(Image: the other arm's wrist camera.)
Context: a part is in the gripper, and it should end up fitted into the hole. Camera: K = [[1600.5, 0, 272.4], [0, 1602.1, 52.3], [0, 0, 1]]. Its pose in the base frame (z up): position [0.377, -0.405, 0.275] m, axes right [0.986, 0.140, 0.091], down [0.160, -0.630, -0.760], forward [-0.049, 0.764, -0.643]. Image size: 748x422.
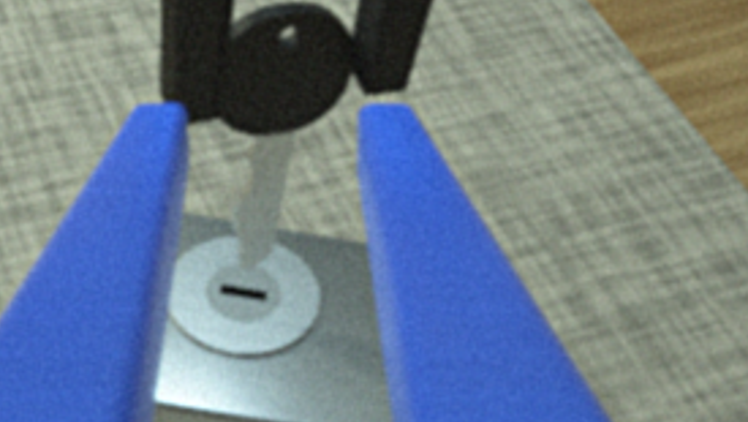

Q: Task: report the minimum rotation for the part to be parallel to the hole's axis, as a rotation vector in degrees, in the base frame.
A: [6, -2, 0]

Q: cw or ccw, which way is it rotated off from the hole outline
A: ccw

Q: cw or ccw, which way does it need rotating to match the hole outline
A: cw

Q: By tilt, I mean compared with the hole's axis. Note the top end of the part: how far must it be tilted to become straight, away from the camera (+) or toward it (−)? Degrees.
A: -6°

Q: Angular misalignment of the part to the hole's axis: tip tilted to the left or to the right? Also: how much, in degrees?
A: left, 2°

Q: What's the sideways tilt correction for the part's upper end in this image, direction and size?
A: Left, 2°

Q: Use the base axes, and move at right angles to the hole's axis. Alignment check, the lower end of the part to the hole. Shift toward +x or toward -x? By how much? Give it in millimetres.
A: -x, 0.1 mm

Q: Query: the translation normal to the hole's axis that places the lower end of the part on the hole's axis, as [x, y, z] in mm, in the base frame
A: [-0.1, 2.8, 0.0]

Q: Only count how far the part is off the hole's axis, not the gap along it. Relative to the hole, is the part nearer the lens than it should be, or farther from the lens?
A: Nearer

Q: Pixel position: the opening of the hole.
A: (243, 292)

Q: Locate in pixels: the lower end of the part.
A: (246, 264)

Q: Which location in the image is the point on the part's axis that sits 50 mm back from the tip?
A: (284, 47)

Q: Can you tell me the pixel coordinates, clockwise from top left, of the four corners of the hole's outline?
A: (221, 284), (267, 291), (265, 301), (219, 293)

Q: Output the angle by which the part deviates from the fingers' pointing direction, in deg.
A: 8°

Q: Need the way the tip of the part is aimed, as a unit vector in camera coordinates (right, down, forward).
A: [-0.14, 0.82, 0.56]

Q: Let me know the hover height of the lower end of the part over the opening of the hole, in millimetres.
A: 11.2 mm

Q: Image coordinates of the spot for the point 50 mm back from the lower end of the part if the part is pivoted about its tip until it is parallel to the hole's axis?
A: (270, 64)

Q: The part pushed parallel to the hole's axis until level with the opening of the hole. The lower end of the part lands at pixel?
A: (241, 303)

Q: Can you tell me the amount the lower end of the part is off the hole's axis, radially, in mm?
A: 2.8 mm

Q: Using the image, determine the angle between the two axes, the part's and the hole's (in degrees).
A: 6°
